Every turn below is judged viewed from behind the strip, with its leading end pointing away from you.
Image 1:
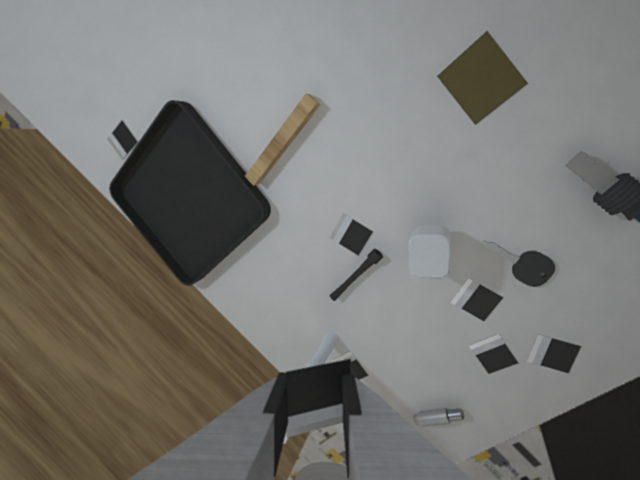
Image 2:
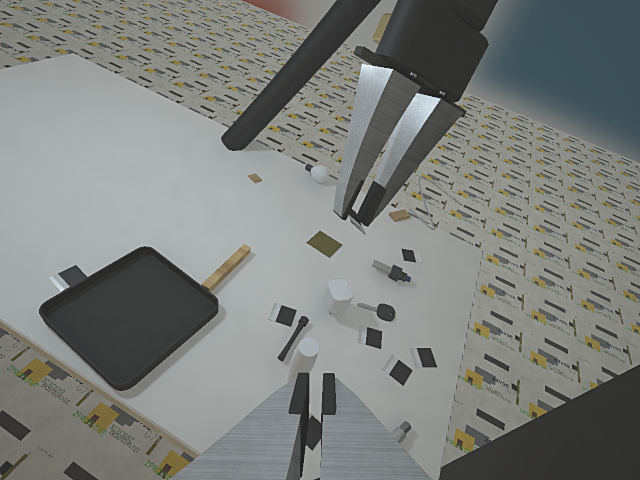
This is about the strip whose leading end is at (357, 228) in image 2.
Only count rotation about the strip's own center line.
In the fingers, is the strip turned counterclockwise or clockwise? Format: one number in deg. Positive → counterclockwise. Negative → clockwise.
20.8
